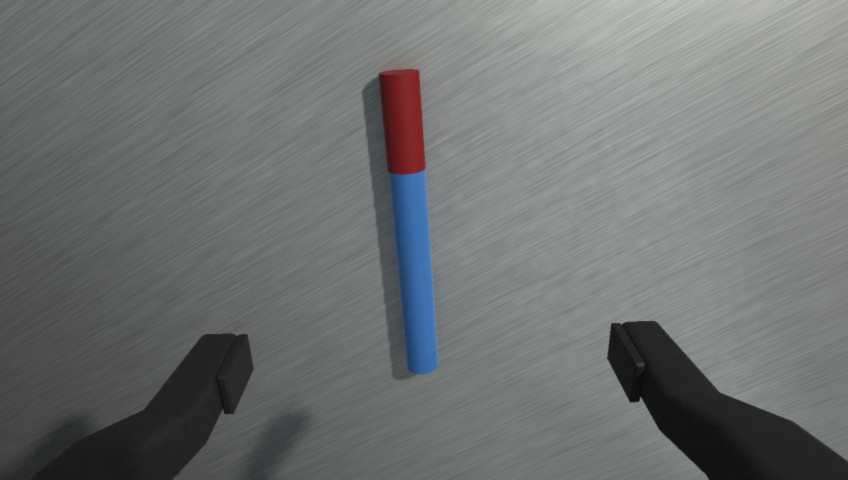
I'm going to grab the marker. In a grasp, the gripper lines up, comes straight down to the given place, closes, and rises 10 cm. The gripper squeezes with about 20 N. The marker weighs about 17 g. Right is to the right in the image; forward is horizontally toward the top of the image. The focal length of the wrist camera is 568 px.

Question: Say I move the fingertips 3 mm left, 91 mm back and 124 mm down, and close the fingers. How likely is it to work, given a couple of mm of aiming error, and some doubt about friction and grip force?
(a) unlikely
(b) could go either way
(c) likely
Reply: a

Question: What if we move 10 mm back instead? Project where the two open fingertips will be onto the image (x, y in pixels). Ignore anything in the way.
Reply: (256, 389) and (602, 379)

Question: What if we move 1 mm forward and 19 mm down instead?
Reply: (271, 304) and (585, 295)

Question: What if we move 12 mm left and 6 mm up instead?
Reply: (186, 367) and (559, 356)

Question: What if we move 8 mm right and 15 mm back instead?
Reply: (297, 406) and (638, 396)

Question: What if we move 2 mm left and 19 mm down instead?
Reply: (265, 306) and (578, 297)

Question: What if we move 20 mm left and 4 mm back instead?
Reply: (162, 366) and (514, 356)
